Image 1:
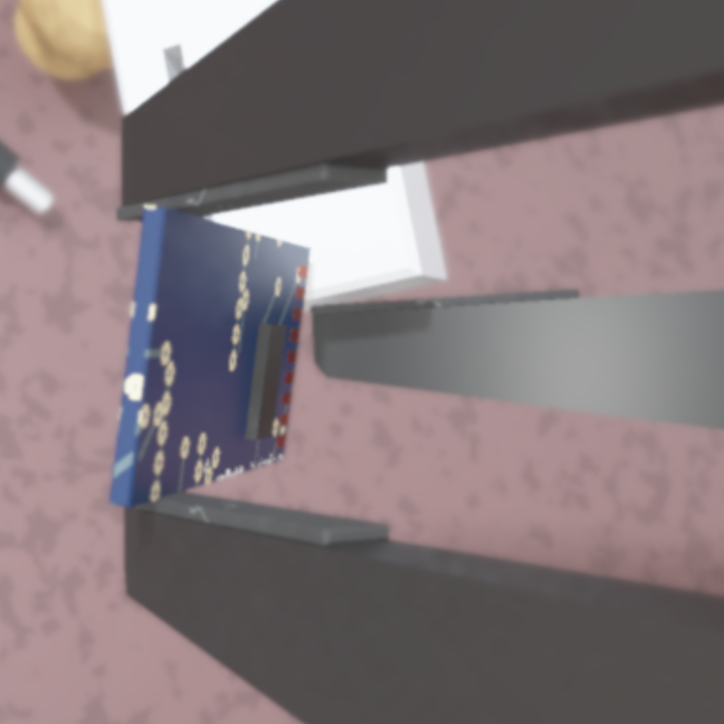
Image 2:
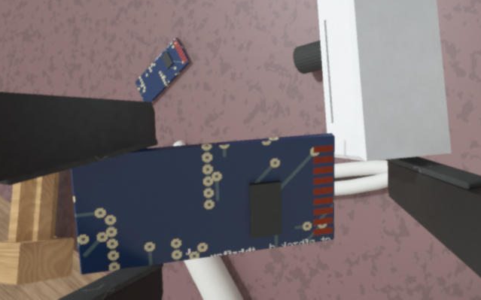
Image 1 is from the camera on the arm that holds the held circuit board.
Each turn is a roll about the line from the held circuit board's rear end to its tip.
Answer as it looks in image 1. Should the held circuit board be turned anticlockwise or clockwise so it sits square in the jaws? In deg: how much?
8° anticlockwise
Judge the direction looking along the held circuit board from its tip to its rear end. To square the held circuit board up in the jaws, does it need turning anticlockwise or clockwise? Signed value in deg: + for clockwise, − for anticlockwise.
8
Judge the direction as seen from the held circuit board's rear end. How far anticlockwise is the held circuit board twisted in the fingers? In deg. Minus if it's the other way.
-8
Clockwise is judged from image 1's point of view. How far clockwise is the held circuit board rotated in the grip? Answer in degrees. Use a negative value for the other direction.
8
